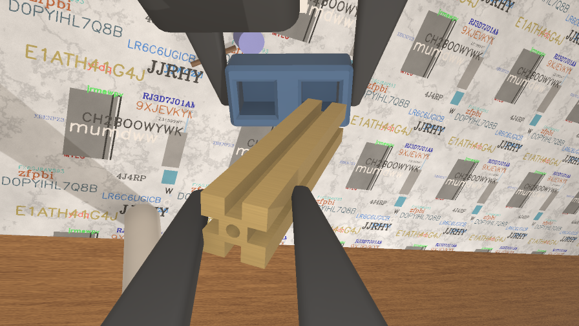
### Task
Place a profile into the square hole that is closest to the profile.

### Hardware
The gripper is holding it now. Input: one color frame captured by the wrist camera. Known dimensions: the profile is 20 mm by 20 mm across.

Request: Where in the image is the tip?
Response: [325, 120]

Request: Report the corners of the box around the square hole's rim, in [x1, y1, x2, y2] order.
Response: [301, 82, 339, 116]

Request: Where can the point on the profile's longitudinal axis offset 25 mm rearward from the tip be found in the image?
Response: [312, 135]

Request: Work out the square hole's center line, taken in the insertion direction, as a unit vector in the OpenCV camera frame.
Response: [0.04, -0.56, 0.83]

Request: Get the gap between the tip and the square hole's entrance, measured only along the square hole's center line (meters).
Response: 0.0228

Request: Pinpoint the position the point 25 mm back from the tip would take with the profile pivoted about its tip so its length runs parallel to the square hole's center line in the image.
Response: [326, 145]

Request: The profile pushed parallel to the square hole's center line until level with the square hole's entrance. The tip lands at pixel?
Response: [323, 100]

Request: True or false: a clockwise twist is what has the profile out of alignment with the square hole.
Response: True

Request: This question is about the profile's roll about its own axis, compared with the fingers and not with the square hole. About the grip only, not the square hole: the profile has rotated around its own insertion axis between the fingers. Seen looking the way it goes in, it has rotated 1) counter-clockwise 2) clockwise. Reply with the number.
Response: 2

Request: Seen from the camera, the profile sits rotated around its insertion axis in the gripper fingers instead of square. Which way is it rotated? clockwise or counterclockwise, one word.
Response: clockwise

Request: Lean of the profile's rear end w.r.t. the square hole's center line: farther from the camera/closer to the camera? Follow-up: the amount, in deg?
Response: 12° closer

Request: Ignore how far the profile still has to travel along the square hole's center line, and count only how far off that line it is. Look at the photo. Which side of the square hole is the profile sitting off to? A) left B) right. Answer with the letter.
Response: B

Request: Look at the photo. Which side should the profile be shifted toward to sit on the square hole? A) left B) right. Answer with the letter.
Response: A

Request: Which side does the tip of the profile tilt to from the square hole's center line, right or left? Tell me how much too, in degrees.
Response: 15° right

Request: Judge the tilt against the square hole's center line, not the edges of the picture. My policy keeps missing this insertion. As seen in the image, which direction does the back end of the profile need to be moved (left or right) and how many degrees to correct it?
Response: Right, 15 degrees
